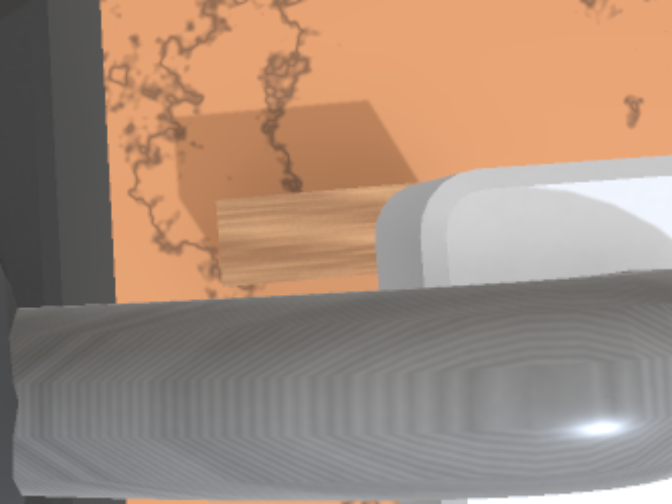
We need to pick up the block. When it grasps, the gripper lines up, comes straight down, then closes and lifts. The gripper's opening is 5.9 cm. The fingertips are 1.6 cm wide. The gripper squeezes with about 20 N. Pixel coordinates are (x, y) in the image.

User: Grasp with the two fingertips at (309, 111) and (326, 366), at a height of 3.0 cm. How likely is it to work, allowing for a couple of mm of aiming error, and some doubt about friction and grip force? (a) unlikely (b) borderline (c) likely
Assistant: a
